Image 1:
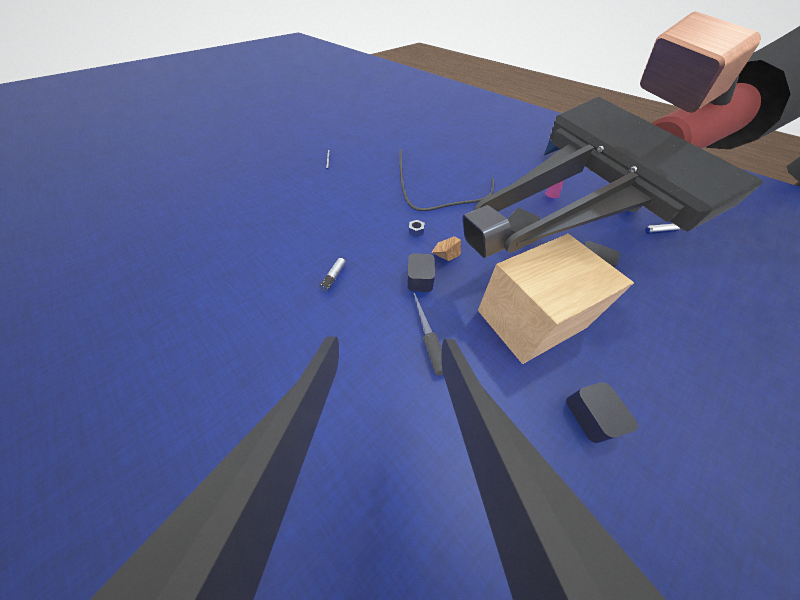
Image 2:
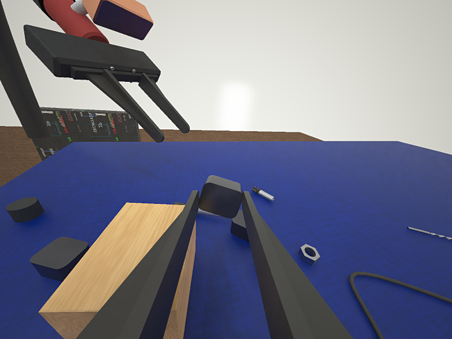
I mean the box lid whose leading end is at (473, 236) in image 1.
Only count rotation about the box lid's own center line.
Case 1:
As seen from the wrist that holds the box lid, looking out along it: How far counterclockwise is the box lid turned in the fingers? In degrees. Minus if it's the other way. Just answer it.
-15.6
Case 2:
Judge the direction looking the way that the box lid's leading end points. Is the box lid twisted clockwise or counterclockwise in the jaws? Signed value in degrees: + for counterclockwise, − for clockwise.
-15.6
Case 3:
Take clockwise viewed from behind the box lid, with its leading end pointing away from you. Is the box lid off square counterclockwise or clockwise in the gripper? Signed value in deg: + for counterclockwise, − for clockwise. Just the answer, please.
-15.6
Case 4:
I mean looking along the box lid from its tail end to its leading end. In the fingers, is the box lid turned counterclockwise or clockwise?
Clockwise
